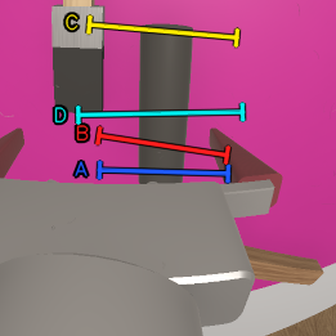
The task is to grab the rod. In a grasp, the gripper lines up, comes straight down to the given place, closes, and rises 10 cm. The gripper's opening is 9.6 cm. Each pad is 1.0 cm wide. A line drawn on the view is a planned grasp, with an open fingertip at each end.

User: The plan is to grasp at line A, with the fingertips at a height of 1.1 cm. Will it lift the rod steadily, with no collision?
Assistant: Yes.
